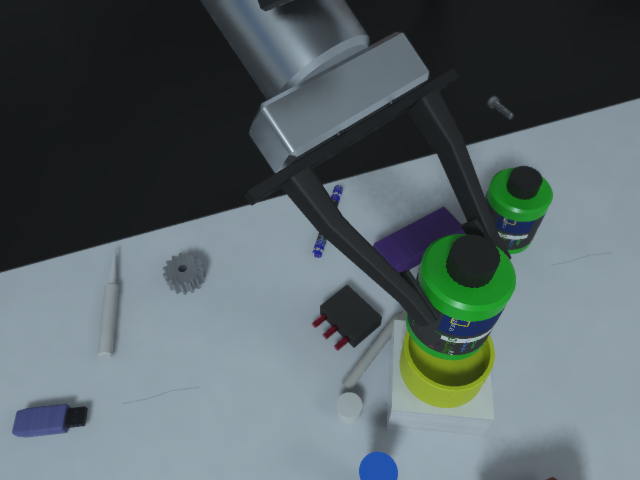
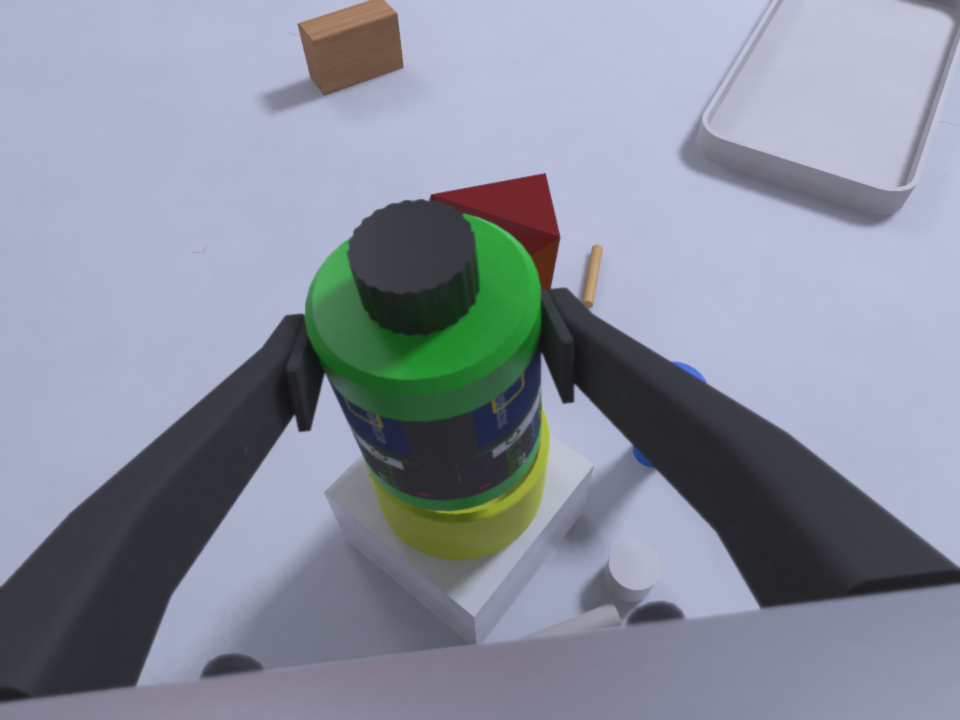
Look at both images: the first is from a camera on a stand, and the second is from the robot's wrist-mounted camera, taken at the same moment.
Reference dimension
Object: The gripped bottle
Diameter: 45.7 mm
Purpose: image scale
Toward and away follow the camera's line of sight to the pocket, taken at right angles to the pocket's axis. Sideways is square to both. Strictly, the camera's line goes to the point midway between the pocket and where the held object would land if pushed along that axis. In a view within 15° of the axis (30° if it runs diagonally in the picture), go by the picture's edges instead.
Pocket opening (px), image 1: (449,347)
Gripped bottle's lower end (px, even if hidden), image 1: (445,324)
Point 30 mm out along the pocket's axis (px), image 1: (458,323)
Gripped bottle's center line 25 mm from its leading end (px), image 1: (455,301)
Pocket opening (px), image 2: (456,434)
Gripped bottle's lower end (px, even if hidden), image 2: (451,429)
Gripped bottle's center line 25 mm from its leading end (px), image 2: (439,376)
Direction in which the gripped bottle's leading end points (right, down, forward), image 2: [0.08, 0.57, 0.82]
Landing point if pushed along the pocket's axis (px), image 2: (454,458)
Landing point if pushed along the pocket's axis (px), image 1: (441,337)

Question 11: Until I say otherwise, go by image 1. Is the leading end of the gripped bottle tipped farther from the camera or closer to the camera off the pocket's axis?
Closer

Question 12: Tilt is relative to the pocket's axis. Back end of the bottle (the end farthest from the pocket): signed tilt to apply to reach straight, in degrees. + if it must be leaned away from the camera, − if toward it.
-3°

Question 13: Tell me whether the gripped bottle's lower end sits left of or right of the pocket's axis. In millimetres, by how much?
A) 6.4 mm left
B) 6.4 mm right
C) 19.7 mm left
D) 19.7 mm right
A

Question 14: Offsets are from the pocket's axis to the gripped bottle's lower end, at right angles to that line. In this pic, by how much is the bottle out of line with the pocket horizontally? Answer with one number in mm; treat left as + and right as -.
+6.4 mm

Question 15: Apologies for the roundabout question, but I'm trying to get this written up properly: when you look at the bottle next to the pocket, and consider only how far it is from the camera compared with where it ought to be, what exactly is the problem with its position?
It's too far from the camera

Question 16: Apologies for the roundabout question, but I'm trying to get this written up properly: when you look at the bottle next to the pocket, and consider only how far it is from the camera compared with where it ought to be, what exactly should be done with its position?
Move it closer to the camera

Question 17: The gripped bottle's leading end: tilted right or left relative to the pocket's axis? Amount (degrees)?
2 deg left
